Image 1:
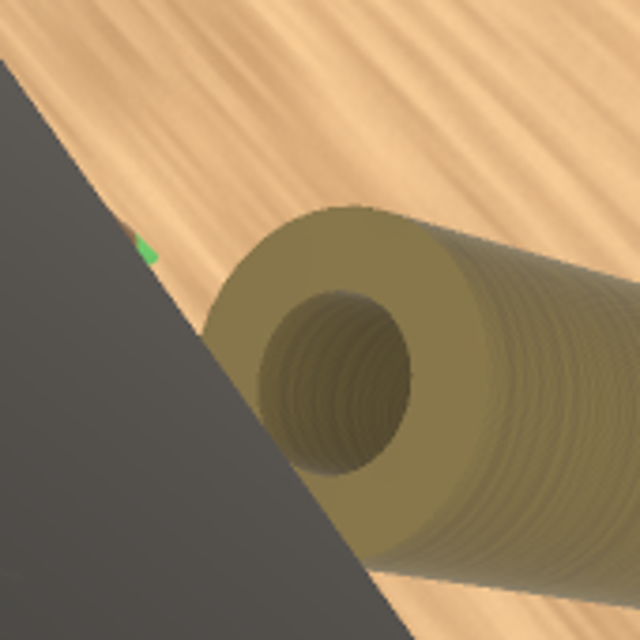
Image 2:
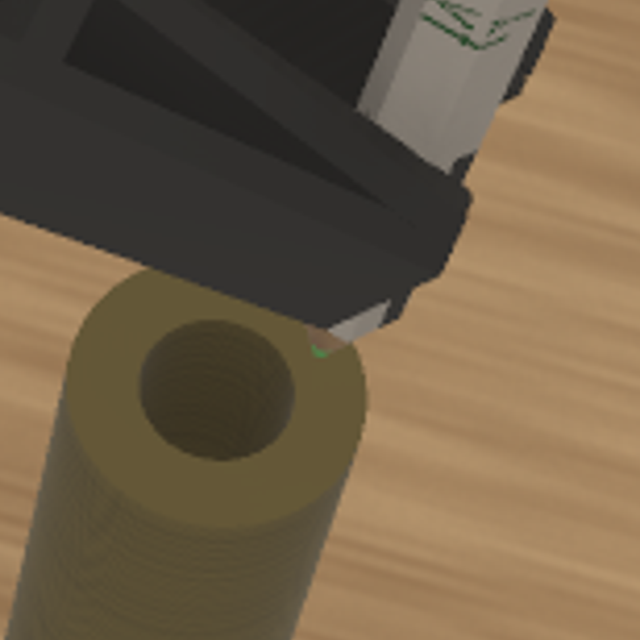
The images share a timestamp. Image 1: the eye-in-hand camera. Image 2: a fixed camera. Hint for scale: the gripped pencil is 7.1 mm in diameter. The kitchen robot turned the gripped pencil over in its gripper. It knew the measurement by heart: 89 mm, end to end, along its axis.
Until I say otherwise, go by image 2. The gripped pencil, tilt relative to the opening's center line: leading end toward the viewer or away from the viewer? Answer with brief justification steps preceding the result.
Leading end at (319, 351)
30 mm back along its center line: (410, 144)
If it were straight, that would be at (396, 110)
The difference has a component of 27.3 px toward the viewer
At about 15.58 px/mm, that's 27.3 / 15.58 = 1.8 mm
Its rear end leans asin(1.8 / 30) = 3° that way, so its leading end points away from the viewer
=> away

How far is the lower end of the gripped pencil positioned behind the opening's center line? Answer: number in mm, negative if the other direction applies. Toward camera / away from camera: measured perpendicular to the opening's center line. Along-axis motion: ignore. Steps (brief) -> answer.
Image 2: leading end at (319, 351), opening at (216, 389)
Image 1: leading end at (151, 258), opening at (332, 382)
Let g be the gap along the axis, d the offset away from image 2's camera, and s the offset to the right in image 2
s ≈ 5.4 mm
In image 2 it looks 3.9 mm out along the axis: 0.46 g + 0.89 d - 0.02 s = 3.9
In image 1 it looks -4.3 mm across the axis (down is positive): 0.84 d - 0.55 s = -4.3
Solving: g = 11.8 mm, d = -1.6 mm
=> -1.6

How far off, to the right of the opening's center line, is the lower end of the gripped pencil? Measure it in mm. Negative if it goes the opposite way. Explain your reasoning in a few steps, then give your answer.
Leading end at (319, 351), opening at (216, 389)
Gap along the axis ≈ 11.9 mm
Pushed straight in, it lands at (292, 436)
Its miss has a component of 86.2 px to the right
Scale that way ≈ 16.07 px/mm
Offset = 86.2 / 16.07 = 5.4 mm
=> 5.4

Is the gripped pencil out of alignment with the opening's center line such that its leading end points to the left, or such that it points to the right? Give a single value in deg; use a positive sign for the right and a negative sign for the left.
-2

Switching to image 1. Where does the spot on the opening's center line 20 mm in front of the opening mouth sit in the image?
(79, 328)

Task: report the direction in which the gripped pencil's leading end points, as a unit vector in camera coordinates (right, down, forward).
[0.73, 0.25, 0.63]

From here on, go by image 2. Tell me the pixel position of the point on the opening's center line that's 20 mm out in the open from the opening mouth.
(258, 241)

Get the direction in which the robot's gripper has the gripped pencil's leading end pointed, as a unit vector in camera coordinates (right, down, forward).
[-0.06, 0.38, 0.92]

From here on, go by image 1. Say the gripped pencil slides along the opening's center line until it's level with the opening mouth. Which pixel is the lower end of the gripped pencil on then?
(295, 293)

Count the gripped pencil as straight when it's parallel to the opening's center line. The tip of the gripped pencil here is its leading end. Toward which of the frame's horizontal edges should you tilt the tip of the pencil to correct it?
Toward the top edge

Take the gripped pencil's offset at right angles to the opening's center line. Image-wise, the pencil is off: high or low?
High

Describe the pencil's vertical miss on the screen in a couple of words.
Too far up
